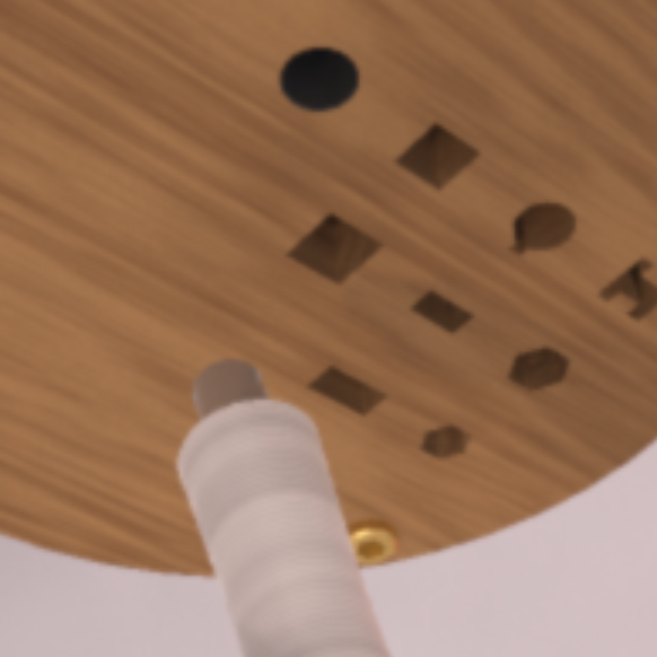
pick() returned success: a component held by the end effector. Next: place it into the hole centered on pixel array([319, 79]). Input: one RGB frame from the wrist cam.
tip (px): (226,385)
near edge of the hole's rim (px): (318,48)
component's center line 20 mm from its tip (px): (278,542)
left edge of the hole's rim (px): (281,81)
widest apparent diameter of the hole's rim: 76 px
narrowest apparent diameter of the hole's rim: 61 px
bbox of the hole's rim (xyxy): [281, 48, 357, 109]
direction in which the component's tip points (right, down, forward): [-0.32, -0.66, 0.68]
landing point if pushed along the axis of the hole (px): (218,192)

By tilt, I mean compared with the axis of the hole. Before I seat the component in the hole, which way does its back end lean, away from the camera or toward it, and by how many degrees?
Toward the camera, by 6 degrees.

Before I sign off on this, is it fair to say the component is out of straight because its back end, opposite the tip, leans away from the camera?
No

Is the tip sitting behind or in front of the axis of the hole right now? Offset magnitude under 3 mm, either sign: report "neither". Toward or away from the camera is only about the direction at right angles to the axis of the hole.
behind

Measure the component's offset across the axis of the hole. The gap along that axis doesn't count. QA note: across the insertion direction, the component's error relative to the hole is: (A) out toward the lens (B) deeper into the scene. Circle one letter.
B

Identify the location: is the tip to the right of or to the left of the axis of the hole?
left

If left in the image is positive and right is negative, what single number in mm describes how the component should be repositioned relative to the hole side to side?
-10 mm

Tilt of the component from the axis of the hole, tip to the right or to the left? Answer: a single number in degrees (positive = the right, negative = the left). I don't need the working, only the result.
-11

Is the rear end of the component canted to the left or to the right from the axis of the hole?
right
